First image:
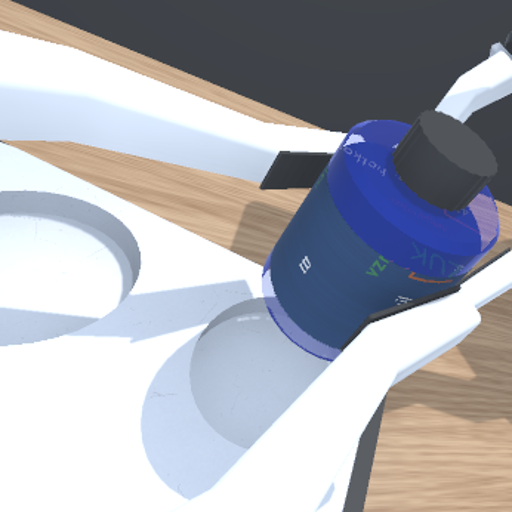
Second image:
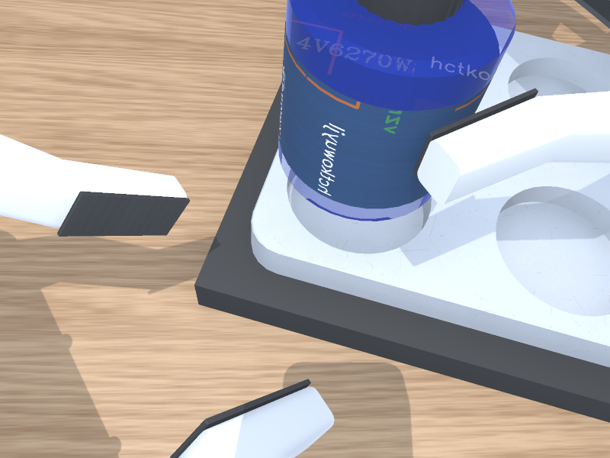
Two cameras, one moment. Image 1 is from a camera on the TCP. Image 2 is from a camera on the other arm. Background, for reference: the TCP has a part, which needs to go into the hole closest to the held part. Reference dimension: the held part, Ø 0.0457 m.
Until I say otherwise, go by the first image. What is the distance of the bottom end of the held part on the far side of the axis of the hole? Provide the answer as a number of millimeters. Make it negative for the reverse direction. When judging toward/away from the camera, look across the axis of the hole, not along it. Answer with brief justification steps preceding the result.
The first image: leading end at (338, 294), hole at (280, 365)
The second image: leading end at (360, 155), hole at (359, 189)
Let g be the gap along the axis, d the offset away from the first image's camera, and s the offset to the right in the first image
s ≈ 0.3 mm
In the first image it looks 23.4 mm out along the axis: 0.56 g + 0.83 d = 23.4
In the second image it looks 9.1 mm out along the axis: 0.61 g - 0.77 d + 0.18 s = 9.1
Solving: g = 27.2 mm, d = 9.8 mm
Final answer: 9.8
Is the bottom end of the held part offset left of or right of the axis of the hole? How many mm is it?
right, 0.3 mm
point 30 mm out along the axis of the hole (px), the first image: (324, 309)
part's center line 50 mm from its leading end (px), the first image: (430, 179)
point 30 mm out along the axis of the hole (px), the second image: (378, 127)
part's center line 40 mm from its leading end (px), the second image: (392, 34)
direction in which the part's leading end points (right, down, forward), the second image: [-0.10, 0.52, 0.85]
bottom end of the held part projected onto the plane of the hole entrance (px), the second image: (345, 210)
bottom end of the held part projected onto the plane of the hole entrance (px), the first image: (299, 342)
